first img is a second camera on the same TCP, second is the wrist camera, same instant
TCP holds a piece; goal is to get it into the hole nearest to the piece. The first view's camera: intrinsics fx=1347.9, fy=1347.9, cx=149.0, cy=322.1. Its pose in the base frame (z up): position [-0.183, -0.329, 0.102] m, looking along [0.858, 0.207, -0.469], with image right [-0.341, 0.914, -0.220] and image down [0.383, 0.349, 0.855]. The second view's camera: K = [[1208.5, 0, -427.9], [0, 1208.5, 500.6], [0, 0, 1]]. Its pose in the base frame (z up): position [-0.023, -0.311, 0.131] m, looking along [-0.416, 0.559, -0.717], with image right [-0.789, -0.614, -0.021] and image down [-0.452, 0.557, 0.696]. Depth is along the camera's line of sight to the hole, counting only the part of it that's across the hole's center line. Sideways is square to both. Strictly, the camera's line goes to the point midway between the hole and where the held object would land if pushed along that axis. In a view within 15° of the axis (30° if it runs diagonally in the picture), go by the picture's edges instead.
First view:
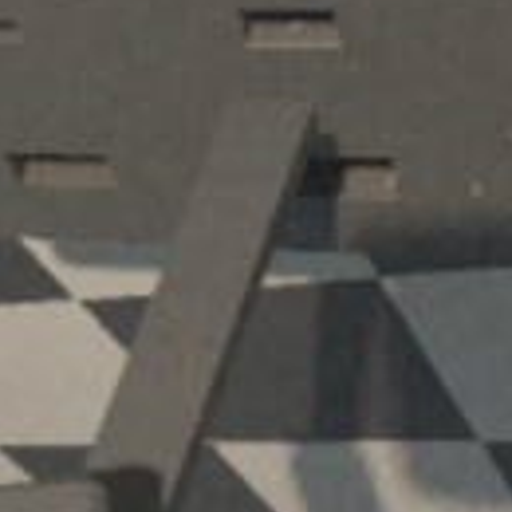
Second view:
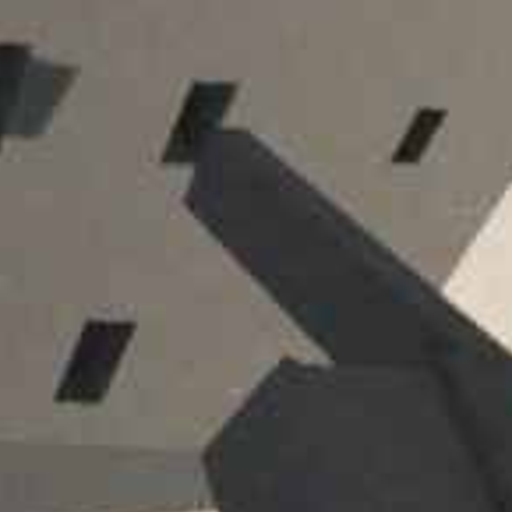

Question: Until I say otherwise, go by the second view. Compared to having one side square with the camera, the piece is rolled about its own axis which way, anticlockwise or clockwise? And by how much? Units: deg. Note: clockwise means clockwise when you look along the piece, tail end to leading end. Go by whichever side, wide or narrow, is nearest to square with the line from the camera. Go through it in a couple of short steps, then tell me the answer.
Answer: Across its leading end, its midline runs from [198, 204] to [227, 127]
Square to the camera, that would run from [178, 196] to [247, 135]
So it's rolled about 34° anticlockwise
Final answer: Anticlockwise, 34 degrees
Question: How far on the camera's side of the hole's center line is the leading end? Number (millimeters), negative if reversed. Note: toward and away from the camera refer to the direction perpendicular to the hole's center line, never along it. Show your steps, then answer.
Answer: The second view: leading end at [212, 166], hole at [196, 125]
The first view: leading end at [276, 110], hole at [288, 29]
Let g be the gap along the axis, d the offset away from the second view's camera, and s the offset to the right in the second view
s ≈ -0.9 mm
In the second view it looks 3.7 mm out along the axis: 0.59 g + 0.81 d = 3.7
In the first view it looks 6.6 mm out along the axis: 0.75 g - 0.61 d - 0.26 s = 6.6
Solving: g = 7.7 mm, d = -1.0 mm
Final answer: 1.0
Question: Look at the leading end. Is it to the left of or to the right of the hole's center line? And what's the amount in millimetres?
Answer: Left, 0.9 mm
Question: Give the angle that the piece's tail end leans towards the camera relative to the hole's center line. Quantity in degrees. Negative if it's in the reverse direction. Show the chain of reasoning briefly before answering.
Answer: If it were straight, the piece would be seen about 38° from end-on
It's seen about 33° from end-on
Its tail end leans 38 - 33 = 5° nearer to the camera, so its leading end points further from the camera
Final answer: 5
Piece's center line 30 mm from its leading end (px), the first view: [154, 430]
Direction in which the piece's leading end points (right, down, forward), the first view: [0.34, -0.84, 0.42]
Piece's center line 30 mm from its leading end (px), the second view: [388, 333]
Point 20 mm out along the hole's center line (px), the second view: [283, 242]
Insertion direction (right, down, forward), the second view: [0.02, -0.70, 0.72]
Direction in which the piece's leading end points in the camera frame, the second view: [0.02, -0.60, 0.80]
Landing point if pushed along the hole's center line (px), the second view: [182, 125]
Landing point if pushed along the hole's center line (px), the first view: [291, 39]
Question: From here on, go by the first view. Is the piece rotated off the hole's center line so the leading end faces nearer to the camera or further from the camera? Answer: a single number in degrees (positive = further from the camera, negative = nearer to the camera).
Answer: -3
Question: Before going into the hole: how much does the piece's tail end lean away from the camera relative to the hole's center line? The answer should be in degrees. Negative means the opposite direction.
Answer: 3
